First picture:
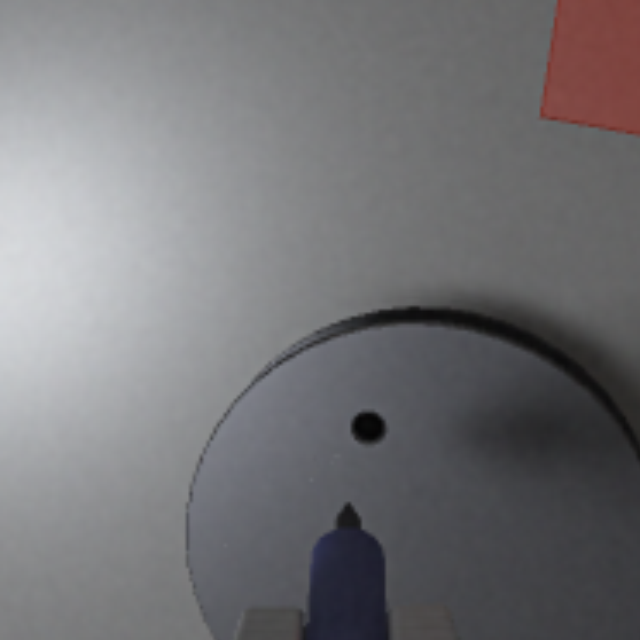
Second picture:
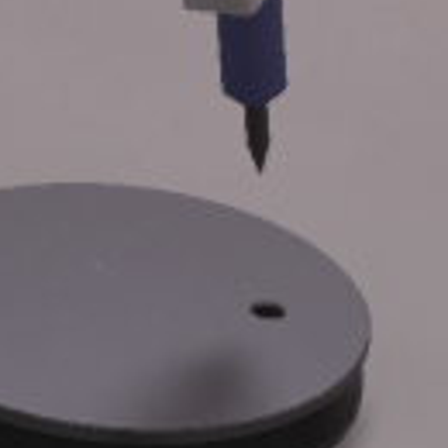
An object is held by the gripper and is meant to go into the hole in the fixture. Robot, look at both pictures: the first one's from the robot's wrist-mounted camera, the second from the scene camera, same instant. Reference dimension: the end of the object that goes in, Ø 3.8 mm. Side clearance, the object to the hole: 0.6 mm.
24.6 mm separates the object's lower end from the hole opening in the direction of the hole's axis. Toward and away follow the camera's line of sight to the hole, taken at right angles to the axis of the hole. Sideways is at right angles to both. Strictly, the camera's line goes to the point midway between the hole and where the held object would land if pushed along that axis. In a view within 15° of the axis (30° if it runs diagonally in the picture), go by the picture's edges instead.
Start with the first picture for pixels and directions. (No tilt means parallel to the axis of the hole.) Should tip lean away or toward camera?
away
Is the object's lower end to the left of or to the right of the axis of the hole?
right
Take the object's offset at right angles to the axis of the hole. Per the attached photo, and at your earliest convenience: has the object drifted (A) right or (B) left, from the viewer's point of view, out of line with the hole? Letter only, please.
A
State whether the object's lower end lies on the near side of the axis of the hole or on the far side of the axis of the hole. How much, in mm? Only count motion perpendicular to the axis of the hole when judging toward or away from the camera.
far side, 4 mm
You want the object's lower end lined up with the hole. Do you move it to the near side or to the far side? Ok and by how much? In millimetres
near side, 4 mm
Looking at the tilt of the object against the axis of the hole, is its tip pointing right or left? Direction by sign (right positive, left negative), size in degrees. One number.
-11
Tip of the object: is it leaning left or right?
Left.
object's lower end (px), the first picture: (348, 503)
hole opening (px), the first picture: (368, 428)
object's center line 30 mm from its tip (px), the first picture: (347, 613)
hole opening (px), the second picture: (267, 310)
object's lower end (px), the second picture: (260, 172)
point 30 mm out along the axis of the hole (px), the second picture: (288, 147)
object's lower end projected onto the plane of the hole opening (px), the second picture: (243, 305)
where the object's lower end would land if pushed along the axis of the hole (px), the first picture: (371, 451)
